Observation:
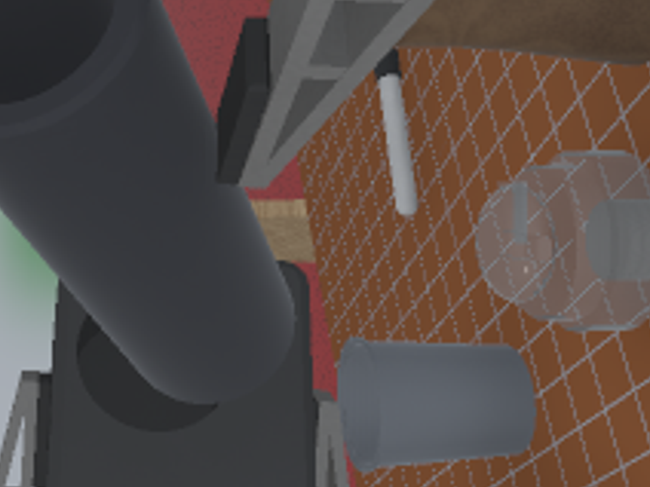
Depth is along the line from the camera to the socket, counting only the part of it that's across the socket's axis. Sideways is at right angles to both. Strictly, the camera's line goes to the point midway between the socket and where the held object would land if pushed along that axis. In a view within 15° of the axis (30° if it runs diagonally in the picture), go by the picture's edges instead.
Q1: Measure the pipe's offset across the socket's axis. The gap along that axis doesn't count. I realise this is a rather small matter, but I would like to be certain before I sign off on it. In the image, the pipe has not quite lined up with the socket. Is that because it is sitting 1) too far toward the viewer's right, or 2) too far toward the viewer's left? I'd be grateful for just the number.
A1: 1

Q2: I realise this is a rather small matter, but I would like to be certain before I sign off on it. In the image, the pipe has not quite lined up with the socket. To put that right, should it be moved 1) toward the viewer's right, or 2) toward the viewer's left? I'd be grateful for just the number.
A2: 2

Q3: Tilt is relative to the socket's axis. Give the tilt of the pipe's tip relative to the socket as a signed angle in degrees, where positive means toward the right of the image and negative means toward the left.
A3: +21°

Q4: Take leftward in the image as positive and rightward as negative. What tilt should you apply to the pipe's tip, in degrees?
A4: 21°
